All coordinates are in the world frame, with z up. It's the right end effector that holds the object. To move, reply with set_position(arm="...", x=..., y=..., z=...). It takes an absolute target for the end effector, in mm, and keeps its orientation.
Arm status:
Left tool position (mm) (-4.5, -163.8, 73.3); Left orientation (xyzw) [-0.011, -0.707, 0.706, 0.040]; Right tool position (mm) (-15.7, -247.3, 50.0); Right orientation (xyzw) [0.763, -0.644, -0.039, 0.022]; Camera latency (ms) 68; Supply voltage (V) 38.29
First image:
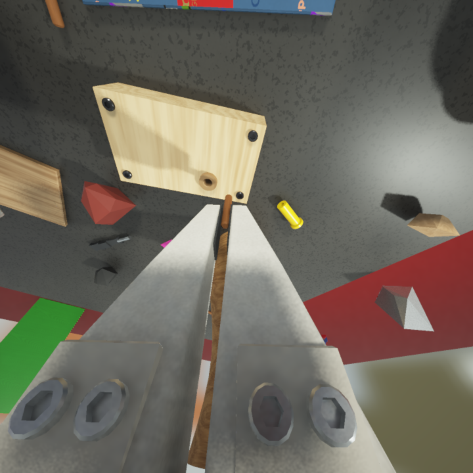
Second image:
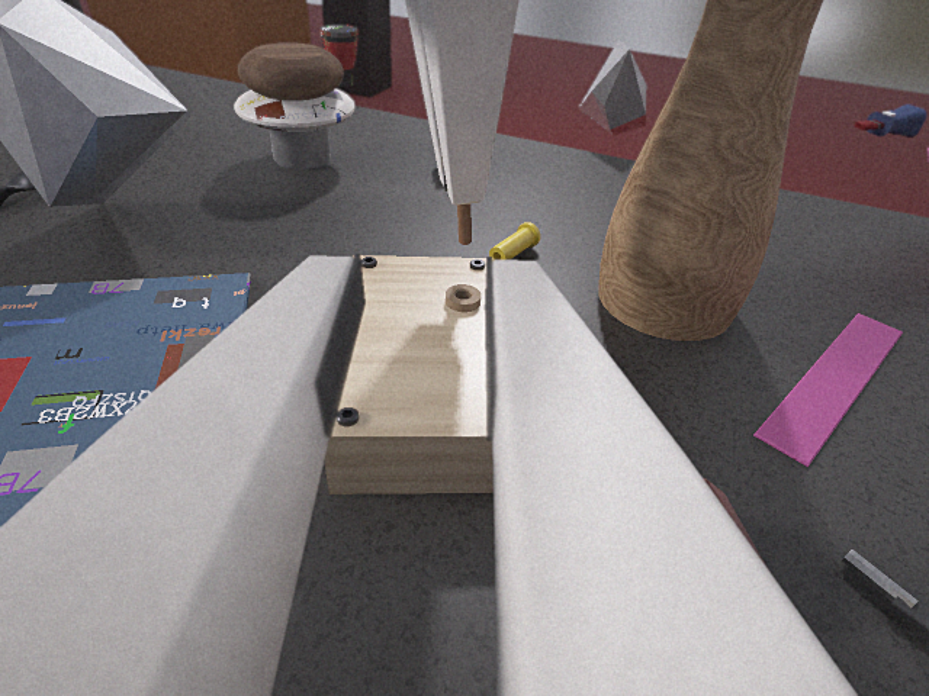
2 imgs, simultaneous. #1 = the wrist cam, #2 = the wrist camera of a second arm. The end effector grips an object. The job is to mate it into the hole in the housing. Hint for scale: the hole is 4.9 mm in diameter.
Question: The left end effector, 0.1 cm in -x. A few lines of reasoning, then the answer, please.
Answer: Now at (-4.5, -163.8, 73.3)
Move by (-1.0, 0.0, 0.0)
x: -4.5 - 1.0 = -5.5
y: -163.8 + 0.0 = -163.8
z: 73.3 + 0.0 = 73.3
Answer: set_position(arm="left", x=-5.5, y=-163.8, z=73.3)
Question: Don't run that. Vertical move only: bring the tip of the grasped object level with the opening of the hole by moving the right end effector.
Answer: set_position(arm="right", x=-15.7, y=-247.3, z=40.5)
